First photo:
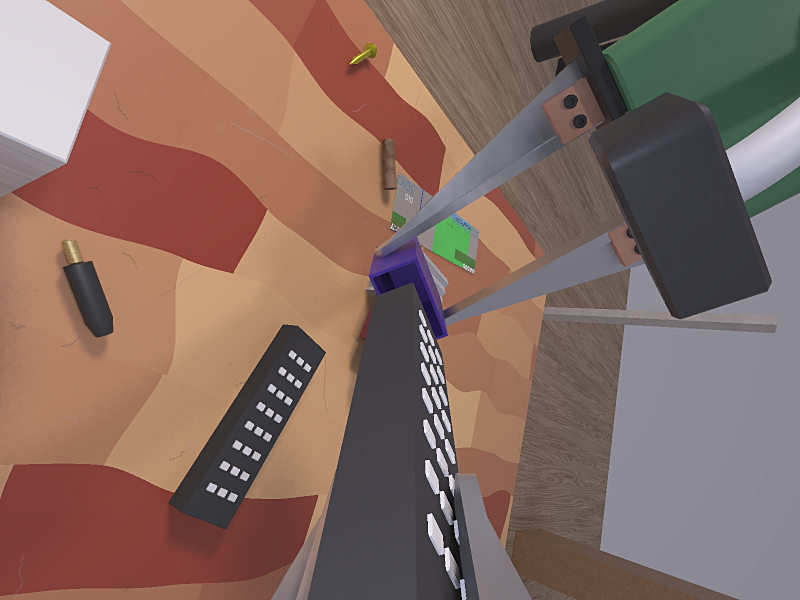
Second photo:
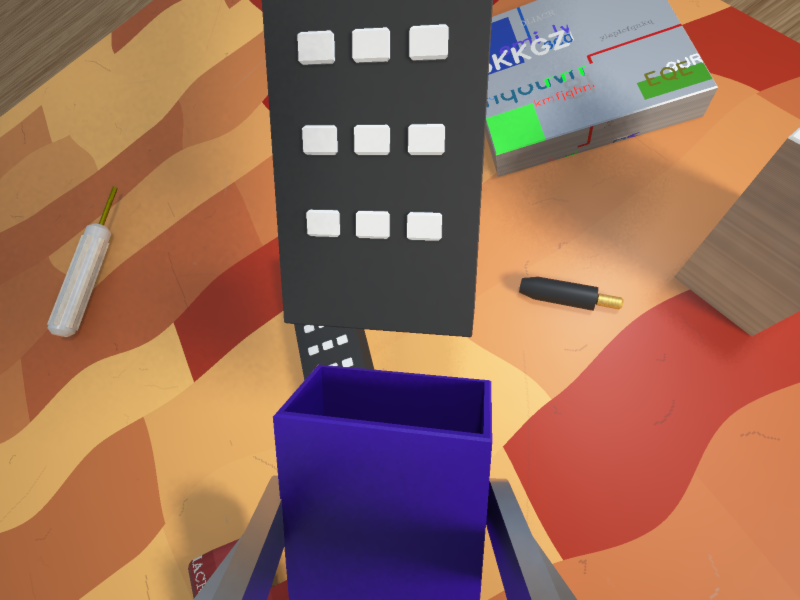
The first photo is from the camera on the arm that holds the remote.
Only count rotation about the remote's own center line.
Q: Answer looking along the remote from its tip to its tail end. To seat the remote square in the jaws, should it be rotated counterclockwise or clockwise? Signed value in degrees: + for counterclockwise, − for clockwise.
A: +22.4
